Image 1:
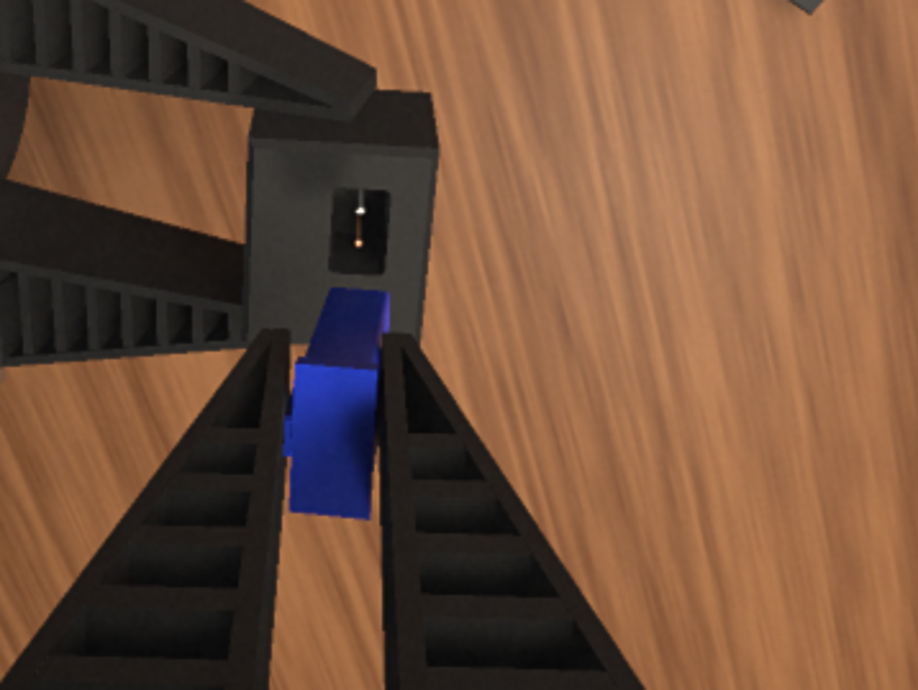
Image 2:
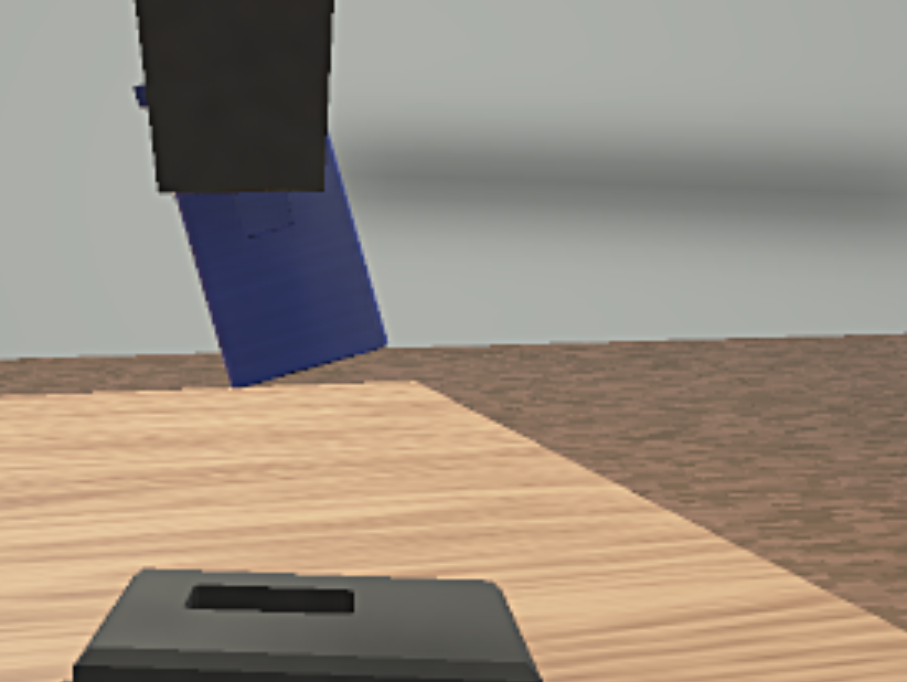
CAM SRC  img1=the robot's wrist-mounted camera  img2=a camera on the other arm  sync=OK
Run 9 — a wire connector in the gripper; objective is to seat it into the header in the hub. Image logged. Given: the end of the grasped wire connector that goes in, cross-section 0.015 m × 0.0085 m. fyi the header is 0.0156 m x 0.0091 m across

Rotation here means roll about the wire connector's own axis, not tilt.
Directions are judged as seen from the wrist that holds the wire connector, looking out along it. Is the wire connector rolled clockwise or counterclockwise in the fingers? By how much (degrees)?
clockwise, 0.9 degrees

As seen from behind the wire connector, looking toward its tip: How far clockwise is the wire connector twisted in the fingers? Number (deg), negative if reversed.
0.9
